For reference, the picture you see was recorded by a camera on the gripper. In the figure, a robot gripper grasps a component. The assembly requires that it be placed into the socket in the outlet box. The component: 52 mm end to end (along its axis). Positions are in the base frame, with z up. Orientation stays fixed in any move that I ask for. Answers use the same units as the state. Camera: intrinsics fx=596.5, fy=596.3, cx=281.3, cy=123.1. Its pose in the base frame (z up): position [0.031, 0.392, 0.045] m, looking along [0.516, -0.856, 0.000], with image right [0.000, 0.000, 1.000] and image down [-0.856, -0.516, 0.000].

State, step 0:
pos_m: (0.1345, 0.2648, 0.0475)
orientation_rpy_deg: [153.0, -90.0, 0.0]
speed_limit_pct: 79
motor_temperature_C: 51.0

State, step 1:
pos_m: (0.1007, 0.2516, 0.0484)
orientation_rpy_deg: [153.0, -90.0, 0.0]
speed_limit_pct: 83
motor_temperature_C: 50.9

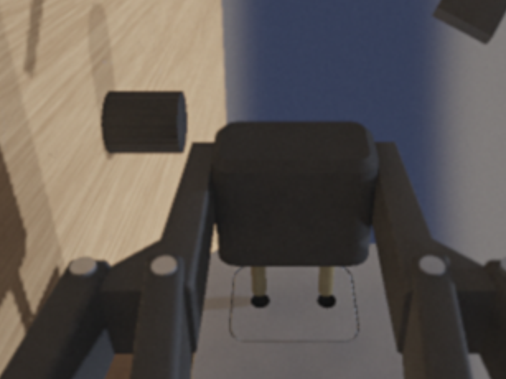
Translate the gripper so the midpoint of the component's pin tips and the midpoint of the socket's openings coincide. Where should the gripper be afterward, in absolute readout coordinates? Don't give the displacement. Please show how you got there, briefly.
Now at (0.1007, 0.2516, 0.0484)
Move by (-0.0024, -0.0007, 0.0003)
x: 0.1007 - 0.0024 = 0.0983
y: 0.2516 - 0.0007 = 0.2509
z: 0.0484 + 0.0003 = 0.0487
So: (0.0983, 0.2509, 0.0487)
